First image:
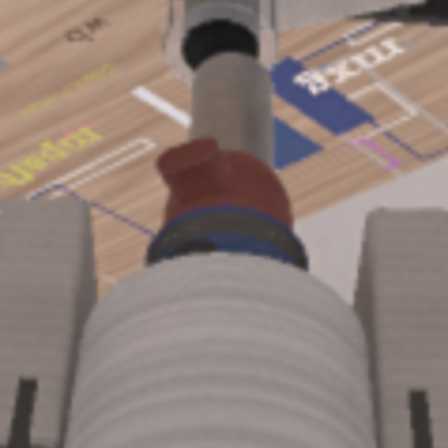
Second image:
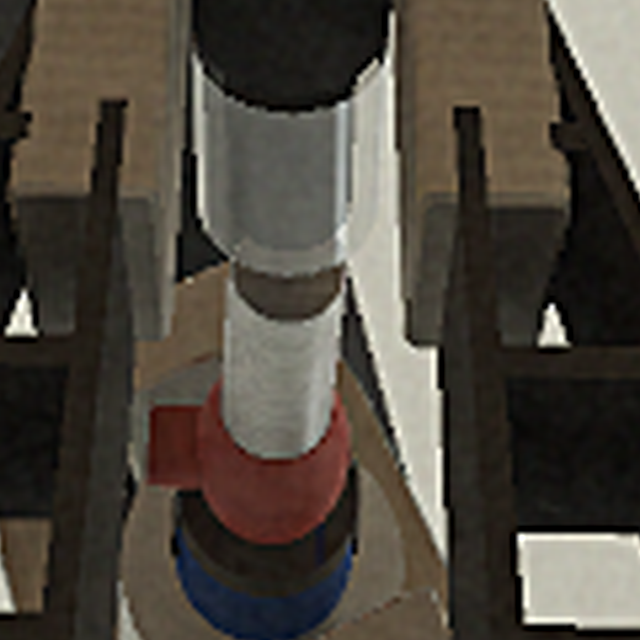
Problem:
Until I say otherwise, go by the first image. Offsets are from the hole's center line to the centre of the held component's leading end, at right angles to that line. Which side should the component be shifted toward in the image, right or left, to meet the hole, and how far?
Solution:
Left, 1.7 mm

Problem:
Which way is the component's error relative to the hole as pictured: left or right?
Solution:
Right

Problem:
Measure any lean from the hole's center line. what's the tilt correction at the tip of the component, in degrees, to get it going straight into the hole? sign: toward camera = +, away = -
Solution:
+3°

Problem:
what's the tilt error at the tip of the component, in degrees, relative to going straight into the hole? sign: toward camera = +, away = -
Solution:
-3°

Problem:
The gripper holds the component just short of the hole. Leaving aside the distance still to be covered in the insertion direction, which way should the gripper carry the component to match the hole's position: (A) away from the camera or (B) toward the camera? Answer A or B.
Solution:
A

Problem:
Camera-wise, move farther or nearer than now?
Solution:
Farther

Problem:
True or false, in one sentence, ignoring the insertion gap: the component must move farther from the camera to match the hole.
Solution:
True, it must move farther from the camera.
